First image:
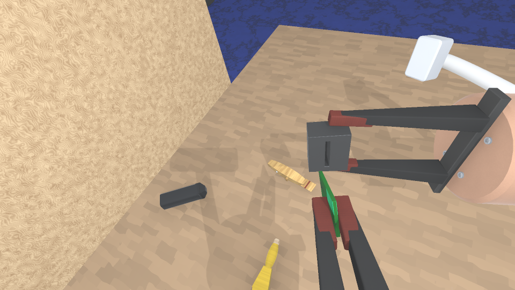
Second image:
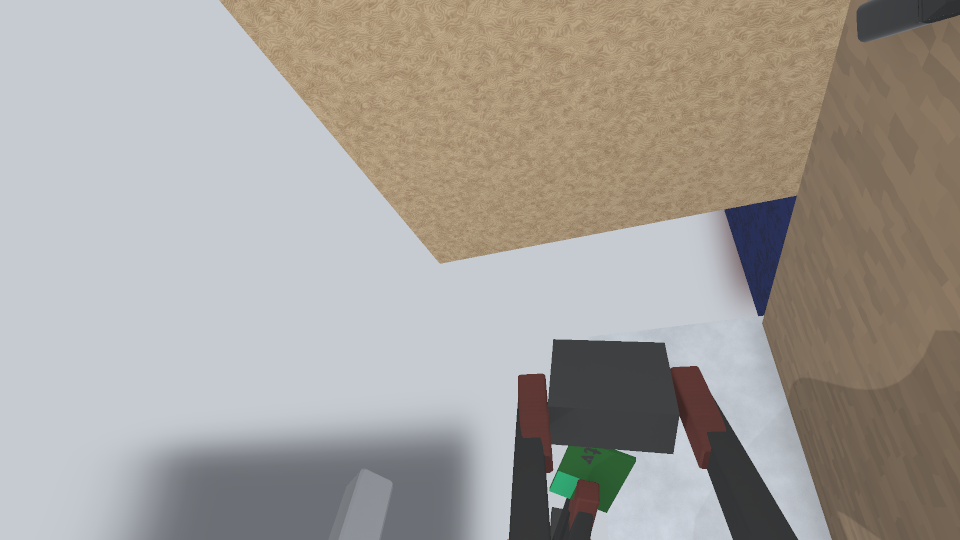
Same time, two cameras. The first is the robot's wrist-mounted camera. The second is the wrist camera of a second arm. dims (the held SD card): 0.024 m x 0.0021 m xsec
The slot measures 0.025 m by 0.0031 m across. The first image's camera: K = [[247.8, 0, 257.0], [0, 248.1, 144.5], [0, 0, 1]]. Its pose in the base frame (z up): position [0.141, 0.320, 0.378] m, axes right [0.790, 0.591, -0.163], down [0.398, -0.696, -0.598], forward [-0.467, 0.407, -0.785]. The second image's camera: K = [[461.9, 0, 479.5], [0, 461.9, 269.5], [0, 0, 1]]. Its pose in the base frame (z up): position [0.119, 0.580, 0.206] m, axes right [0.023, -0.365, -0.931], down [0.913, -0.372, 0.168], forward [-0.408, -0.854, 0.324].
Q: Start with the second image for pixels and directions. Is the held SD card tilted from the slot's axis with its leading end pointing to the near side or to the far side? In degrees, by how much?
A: 8° to the far side

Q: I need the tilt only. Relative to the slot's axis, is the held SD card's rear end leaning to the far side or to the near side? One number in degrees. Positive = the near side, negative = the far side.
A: 8

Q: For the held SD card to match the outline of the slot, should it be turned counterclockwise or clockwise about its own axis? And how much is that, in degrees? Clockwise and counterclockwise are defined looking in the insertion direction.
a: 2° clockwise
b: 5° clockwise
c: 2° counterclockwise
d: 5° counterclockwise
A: b

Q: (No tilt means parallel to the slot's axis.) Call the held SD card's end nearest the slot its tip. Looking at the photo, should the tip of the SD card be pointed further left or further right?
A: It should be pointed further left.

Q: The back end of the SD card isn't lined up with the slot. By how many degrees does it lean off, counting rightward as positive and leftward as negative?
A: -18°

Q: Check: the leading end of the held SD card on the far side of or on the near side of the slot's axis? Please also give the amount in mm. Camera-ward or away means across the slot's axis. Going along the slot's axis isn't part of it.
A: 6.8 mm to the far side

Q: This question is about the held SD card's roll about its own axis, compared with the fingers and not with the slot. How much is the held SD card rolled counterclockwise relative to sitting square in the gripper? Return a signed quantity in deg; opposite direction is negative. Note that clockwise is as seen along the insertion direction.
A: 5
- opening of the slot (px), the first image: [327, 154]
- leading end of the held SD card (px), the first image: [322, 186]
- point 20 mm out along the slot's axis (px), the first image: [331, 175]
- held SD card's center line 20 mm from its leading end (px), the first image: [330, 205]
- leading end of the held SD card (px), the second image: [604, 447]
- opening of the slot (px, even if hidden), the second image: [606, 408]
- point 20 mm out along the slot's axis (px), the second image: [605, 447]
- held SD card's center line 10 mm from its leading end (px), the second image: [595, 464]
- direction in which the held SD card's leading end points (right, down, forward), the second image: [0.21, -0.85, -0.48]
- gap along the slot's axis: 29.5 mm
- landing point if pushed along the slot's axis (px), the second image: [606, 392]
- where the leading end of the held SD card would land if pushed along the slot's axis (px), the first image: [317, 155]

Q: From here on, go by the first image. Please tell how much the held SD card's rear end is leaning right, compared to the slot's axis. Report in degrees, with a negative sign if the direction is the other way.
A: 9

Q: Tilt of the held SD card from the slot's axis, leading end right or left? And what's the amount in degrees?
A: 9° left
